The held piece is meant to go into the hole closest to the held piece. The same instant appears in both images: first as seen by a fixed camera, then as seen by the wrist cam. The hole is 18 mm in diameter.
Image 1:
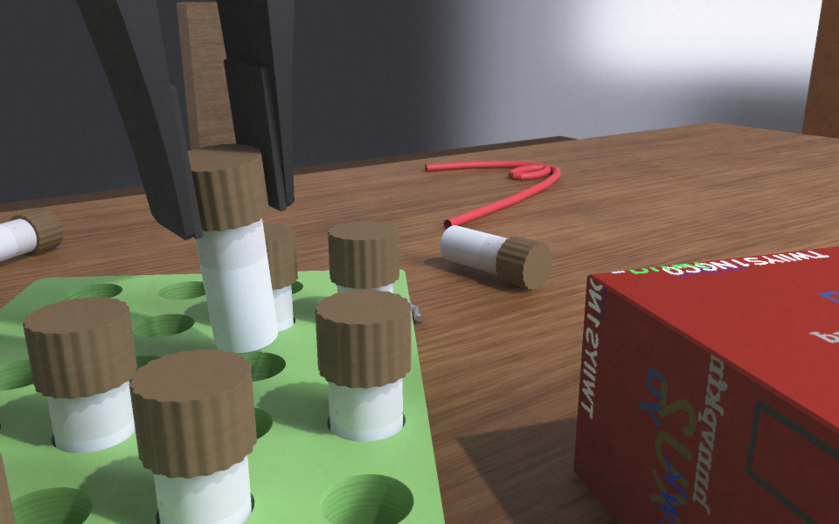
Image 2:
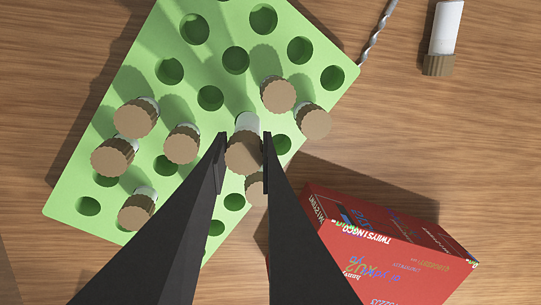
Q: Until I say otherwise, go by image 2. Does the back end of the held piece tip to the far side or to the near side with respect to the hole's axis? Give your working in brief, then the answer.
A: Tip at [248, 122]
50 mm back along its center line: [243, 158]
If it were straight, that would be at [255, 151]
The difference has a component of 5.0 px to the far side
At about 1.73 px/mm, that's 5.0 / 1.73 = 2.9 mm
Its back end leans asin(2.9 / 50) = 3° that way, so its tip points to the near side
Answer: far side
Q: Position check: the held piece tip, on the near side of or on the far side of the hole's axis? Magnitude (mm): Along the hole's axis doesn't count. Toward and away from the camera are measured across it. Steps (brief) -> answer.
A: Image 2: tip at [248, 122], hole at [247, 123]
Image 1: tip at [247, 338], hole at [251, 366]
Let g be the gap along the axis, d the offset away from image 2's camera, and s the offset to the right in image 2
s ≈ 1.2 mm
In image 2 it looks -0.3 mm out along the axis: 0.31 g + 0.95 d - 0.01 s = -0.3
In image 1 it looks 7.4 mm out along the axis: 0.9 g - 0.34 d + 0.26 s = 7.4
Solving: g = 6.9 mm, d = -2.6 mm
Answer: near side, 2.6 mm
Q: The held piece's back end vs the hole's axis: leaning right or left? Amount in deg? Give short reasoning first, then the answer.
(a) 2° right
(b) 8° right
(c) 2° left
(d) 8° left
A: Tip at [248, 122]
50 mm back along its center line: [243, 158]
If it were straight, that would be at [255, 151]
The difference has a component of 12.5 px left
At about 1.9 px/mm, that's 12.5 / 1.9 = 6.6 mm
Its back end leans asin(6.6 / 50) = 8° that way, so its tip points right
Answer: d
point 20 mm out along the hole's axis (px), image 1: [245, 296]
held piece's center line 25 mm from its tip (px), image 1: [232, 254]
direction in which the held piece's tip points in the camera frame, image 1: [0.04, 0.90, 0.44]
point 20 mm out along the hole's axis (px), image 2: [249, 132]
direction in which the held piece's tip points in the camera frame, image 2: [-0.02, -0.48, 0.88]
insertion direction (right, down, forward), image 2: [-0.14, -0.41, 0.90]
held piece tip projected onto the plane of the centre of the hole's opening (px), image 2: [248, 119]
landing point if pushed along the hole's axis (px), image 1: [248, 362]
